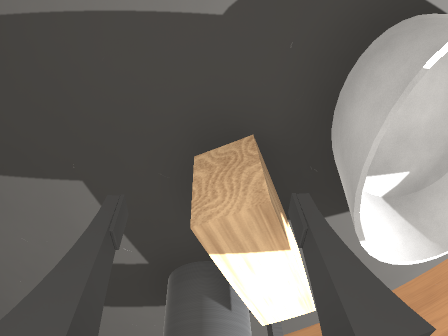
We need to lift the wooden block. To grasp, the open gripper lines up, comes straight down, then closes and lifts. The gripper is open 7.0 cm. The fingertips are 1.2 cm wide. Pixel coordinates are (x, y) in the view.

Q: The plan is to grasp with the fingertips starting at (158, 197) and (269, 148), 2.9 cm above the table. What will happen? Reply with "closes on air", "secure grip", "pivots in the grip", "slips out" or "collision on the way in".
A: secure grip
